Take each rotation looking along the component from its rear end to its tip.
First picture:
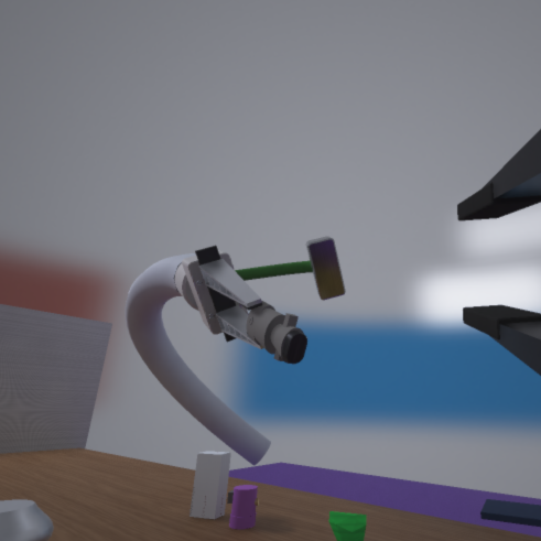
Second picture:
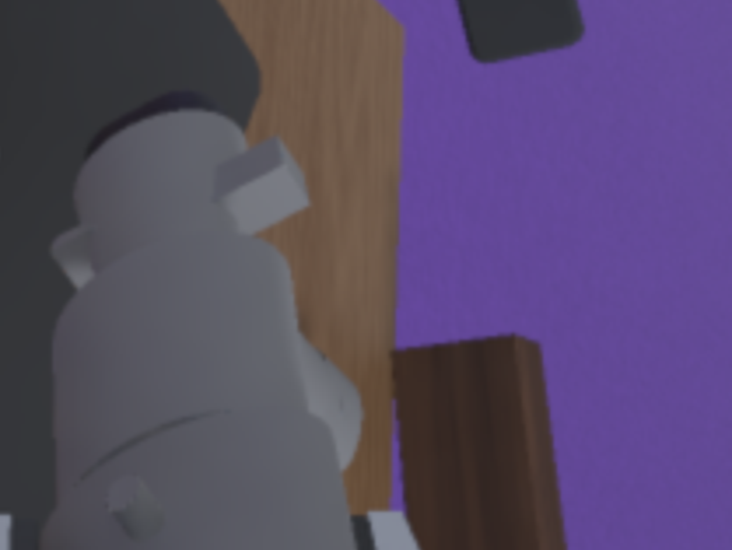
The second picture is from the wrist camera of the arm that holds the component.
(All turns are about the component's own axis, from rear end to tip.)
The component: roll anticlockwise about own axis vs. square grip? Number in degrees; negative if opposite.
32
